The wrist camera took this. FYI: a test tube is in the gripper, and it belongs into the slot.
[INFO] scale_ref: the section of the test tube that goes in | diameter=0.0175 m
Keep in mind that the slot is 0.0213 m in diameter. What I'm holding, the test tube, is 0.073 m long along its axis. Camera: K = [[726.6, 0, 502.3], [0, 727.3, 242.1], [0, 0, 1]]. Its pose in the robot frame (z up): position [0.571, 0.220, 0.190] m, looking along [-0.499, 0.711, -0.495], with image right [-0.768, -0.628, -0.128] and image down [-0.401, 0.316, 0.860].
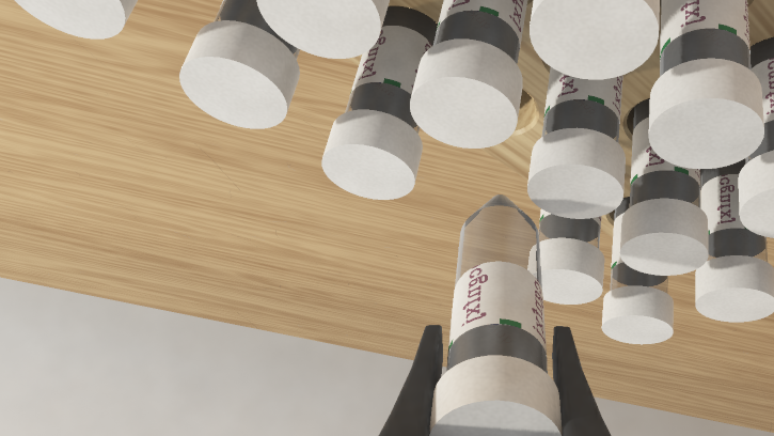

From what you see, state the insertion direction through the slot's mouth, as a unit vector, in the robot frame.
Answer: [0.00, 0.00, -1.00]
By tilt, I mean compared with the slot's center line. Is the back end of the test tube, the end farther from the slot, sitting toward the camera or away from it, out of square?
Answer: Toward the camera
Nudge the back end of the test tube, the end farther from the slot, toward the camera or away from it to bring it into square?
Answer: Away from it
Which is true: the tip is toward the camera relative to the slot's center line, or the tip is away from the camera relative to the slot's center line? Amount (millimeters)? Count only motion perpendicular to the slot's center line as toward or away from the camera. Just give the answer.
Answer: toward, 11 mm
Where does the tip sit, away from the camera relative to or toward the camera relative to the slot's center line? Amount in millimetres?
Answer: toward, 11 mm
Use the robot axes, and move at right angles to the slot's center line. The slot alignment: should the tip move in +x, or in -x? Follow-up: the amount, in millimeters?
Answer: -x, 2 mm
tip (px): (500, 202)
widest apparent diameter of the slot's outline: 77 px
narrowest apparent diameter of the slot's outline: 50 px
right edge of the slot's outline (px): (535, 116)
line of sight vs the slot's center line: 50 degrees
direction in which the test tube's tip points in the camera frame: [0.01, -0.57, 0.82]
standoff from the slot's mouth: 37 mm
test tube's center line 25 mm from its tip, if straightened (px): (485, 296)
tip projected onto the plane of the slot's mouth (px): (518, 85)
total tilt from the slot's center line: 26 degrees
